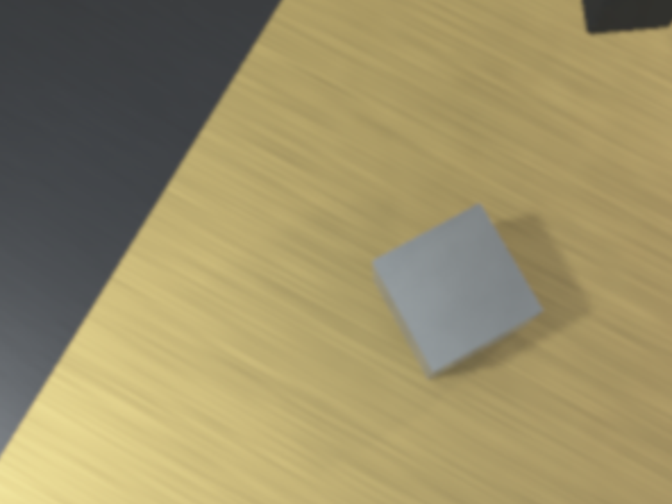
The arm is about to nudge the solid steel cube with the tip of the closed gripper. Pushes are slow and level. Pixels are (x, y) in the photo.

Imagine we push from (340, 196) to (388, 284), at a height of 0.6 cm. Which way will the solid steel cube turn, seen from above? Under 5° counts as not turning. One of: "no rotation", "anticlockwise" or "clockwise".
anticlockwise
